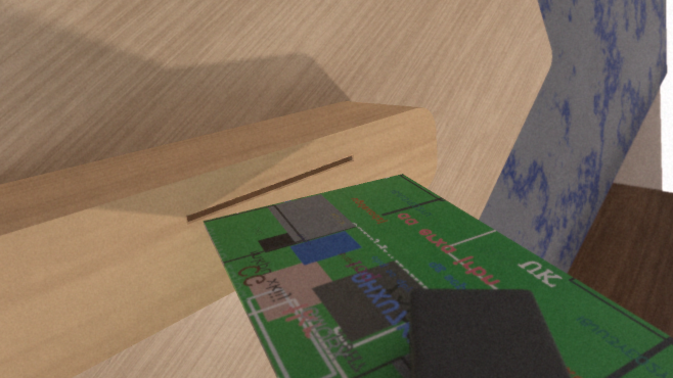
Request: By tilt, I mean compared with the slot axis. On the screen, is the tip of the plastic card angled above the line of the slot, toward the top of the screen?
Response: Yes
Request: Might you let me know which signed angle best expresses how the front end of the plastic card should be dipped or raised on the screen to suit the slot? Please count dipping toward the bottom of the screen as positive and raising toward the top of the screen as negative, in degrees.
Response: +14°
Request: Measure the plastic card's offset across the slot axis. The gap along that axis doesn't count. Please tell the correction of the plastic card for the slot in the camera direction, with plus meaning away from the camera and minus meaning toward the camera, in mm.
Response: -0.9 mm
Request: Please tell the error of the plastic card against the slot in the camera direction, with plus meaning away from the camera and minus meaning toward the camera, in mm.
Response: +0.9 mm
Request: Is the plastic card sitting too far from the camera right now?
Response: Yes
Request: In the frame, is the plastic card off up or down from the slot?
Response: down
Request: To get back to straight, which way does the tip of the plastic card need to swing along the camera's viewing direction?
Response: Toward the camera
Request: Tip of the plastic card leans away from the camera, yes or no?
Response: Yes
